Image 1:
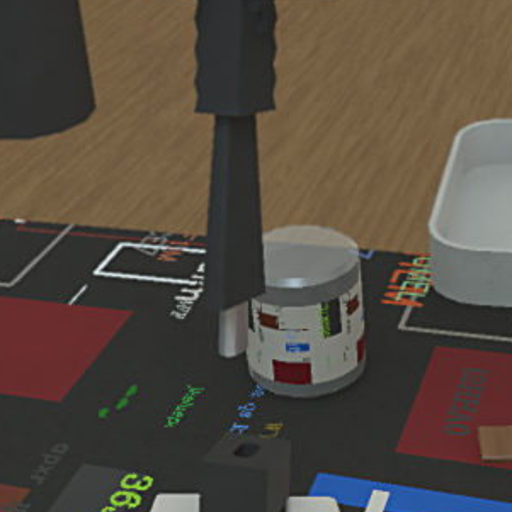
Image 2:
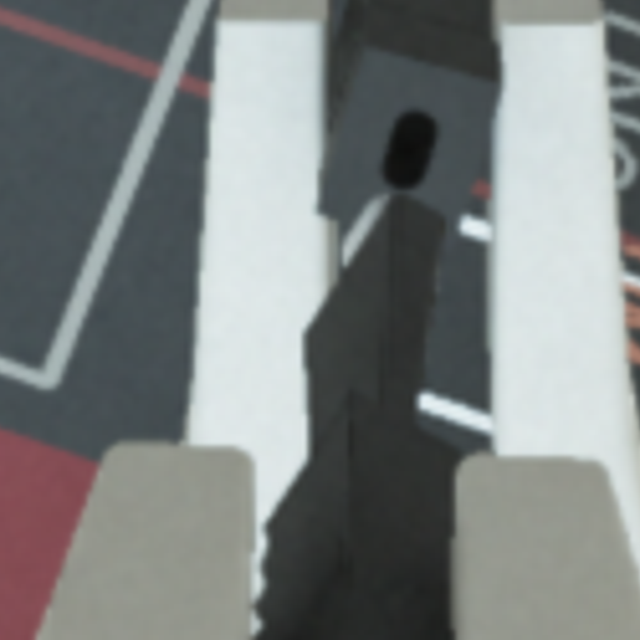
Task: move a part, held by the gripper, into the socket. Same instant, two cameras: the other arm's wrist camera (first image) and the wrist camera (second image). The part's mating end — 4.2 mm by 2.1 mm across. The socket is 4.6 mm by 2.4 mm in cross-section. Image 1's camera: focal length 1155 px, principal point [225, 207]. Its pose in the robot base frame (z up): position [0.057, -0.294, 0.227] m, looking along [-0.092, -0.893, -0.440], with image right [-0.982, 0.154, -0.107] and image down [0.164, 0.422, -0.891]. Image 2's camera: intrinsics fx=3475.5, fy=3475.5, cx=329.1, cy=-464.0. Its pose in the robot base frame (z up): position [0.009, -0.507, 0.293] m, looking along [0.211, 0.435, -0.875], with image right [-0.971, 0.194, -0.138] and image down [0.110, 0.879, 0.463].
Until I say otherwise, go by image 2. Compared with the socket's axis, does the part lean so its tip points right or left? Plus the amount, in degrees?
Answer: Right, 1°
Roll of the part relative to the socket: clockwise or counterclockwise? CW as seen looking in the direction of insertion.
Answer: Clockwise
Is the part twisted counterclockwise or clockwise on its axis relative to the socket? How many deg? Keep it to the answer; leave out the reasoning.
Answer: Clockwise, 15°
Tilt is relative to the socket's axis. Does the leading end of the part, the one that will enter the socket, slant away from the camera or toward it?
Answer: toward
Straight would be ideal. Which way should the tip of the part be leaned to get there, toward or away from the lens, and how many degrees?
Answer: Away from the lens, 3°
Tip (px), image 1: [233, 351]
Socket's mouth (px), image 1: [246, 450]
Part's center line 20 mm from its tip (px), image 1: [235, 173]
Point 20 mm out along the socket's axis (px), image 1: [251, 275]
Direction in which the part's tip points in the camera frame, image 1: [-0.01, 0.98, 0.20]
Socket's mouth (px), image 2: [409, 150]
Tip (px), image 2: [375, 230]
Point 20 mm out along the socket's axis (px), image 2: [410, 298]
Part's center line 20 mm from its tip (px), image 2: [366, 417]
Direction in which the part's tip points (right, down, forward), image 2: [0.03, -0.22, 0.97]
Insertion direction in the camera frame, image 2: [0.02, -0.18, 0.98]
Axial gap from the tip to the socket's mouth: 0.0114 m
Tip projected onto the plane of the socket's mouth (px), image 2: [377, 150]
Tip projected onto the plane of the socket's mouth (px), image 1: [231, 449]
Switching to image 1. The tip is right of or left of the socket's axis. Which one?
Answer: Left
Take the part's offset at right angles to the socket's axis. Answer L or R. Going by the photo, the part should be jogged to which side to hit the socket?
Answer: R
